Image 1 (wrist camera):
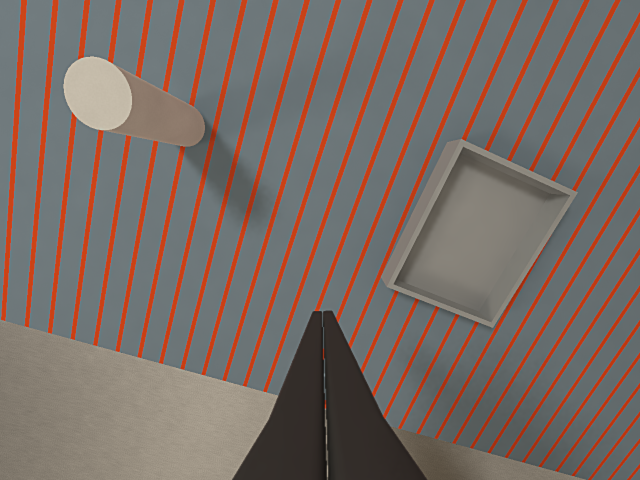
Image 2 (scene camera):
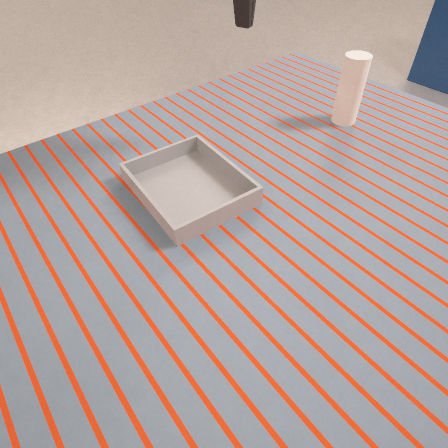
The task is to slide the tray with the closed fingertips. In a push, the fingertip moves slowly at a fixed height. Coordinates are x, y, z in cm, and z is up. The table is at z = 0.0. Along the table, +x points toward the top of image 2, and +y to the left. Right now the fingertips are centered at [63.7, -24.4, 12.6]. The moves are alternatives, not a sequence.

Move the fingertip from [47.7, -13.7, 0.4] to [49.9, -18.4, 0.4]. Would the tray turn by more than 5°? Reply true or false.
true

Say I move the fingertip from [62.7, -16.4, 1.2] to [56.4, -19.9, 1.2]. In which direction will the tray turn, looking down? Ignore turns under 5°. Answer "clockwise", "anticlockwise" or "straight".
clockwise

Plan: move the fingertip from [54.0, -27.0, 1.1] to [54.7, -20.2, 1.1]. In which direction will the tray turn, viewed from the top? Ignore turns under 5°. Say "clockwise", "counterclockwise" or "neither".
counterclockwise
